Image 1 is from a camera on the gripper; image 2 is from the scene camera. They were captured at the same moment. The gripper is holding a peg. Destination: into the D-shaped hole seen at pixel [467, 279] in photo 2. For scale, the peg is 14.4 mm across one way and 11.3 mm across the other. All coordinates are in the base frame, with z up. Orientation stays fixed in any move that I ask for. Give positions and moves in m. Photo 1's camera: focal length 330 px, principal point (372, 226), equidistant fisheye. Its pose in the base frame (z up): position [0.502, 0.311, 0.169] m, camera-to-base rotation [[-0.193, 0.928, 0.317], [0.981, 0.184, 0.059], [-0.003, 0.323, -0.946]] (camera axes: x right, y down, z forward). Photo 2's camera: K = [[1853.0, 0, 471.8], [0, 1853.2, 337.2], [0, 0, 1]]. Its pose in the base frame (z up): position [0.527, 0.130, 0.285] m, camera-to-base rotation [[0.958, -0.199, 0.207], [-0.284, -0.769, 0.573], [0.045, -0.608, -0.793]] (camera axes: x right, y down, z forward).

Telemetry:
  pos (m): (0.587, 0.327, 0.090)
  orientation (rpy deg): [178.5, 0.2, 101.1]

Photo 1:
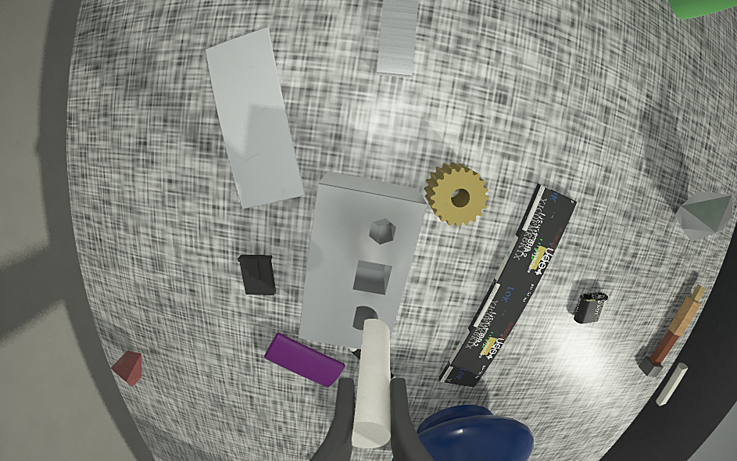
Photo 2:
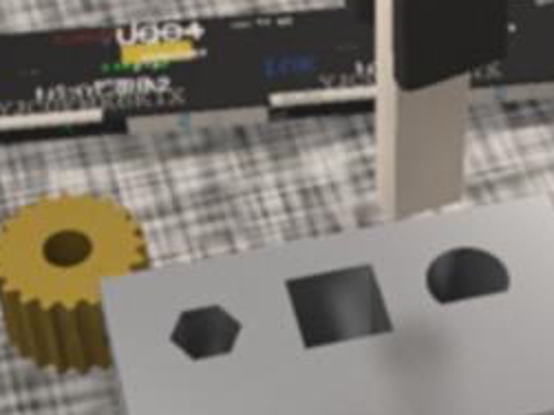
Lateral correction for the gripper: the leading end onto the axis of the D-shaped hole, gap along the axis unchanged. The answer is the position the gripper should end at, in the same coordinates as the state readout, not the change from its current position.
(0.595, 0.324, 0.090)

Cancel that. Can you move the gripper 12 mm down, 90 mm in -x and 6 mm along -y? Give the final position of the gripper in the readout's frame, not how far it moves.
(0.497, 0.321, 0.078)
